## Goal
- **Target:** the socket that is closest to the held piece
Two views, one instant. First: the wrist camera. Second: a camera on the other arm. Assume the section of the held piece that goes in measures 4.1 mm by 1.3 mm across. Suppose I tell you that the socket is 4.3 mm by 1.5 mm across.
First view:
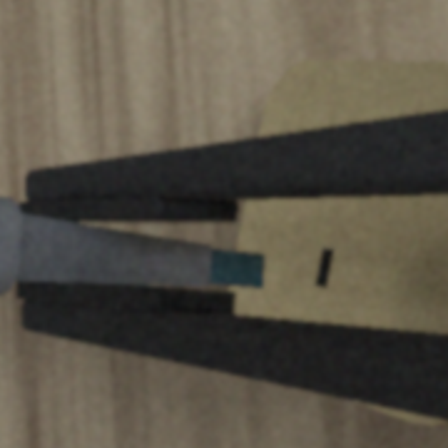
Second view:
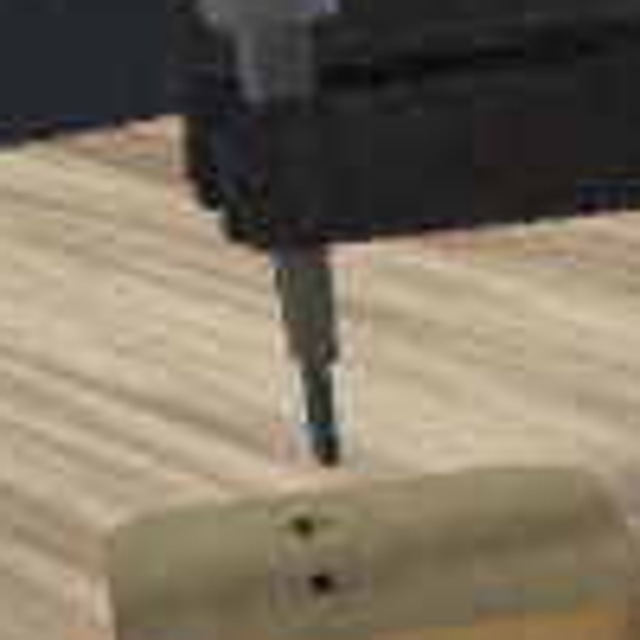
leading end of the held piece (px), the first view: (260, 271)
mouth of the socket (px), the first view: (324, 267)
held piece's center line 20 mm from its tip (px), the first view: (113, 256)
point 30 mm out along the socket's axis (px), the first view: (114, 236)
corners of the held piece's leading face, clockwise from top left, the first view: (258, 253), (265, 253), (263, 288), (255, 288)
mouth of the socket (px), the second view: (323, 583)
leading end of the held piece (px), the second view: (326, 458)
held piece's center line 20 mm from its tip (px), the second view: (293, 202)
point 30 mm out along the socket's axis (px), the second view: (282, 199)
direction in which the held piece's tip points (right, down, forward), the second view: [0.10, 0.95, 0.29]
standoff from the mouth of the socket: 10.2 mm
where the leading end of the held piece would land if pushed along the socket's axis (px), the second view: (340, 586)
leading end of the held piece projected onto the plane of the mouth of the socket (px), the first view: (329, 281)
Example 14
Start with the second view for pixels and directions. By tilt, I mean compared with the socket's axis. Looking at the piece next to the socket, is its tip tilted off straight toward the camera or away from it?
Its tip is tilted off away from the camera.
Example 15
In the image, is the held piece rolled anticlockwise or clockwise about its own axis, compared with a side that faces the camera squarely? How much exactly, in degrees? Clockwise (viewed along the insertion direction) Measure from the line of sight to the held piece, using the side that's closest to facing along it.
Can't tell exactly from this view: probably between 33° clockwise and 22° anticlockwise. A closer look or another angle would help.
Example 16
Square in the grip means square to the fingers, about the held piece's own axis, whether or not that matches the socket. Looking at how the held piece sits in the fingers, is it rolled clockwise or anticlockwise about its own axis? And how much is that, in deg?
0°
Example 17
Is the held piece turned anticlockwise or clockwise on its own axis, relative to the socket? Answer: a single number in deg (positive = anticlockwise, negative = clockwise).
8
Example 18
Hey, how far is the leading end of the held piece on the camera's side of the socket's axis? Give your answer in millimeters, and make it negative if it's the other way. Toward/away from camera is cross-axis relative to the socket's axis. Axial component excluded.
1.3
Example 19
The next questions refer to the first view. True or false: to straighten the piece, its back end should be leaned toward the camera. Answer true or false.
true
